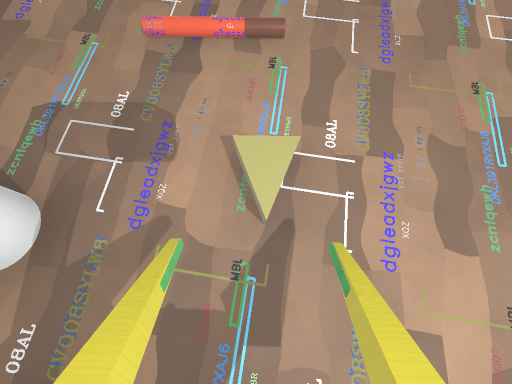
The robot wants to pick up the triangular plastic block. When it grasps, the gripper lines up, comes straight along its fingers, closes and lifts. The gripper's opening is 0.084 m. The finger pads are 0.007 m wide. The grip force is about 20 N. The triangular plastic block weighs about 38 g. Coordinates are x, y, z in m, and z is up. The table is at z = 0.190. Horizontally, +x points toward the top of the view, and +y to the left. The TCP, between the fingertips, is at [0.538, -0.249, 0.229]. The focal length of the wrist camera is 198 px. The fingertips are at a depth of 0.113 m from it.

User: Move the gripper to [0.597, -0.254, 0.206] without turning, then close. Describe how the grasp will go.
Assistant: It's held firmly, and lifts cleanly.
